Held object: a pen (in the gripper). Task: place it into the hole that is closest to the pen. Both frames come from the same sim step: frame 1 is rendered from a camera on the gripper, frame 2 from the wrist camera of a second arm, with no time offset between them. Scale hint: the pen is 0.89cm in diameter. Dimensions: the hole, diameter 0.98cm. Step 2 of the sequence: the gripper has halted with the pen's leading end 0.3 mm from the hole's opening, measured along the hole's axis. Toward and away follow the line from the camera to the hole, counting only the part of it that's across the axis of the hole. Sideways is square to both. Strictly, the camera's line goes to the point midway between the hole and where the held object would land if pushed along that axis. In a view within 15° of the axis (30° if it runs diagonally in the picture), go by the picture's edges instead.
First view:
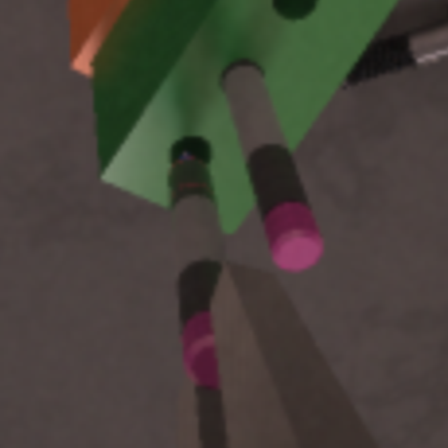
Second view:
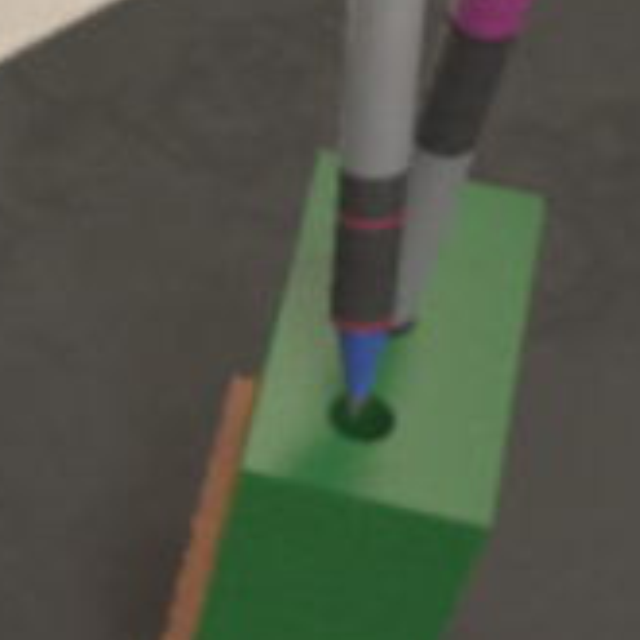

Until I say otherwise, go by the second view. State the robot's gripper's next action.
Swing the pen's back end 12° to the right and 10° nearer to the camera, pivoting on its leading end. Shift the pen 1.0 mm to the right. Then push it straight in.
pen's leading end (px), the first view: (186, 154)
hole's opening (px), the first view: (190, 154)
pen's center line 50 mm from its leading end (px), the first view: (198, 236)
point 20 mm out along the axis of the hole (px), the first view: (202, 205)
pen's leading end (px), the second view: (354, 415)
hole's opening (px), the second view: (361, 417)
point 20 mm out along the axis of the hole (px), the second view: (396, 316)
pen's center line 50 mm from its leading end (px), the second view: (379, 90)
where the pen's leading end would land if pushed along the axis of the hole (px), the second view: (353, 417)
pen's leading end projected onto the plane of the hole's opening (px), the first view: (186, 153)
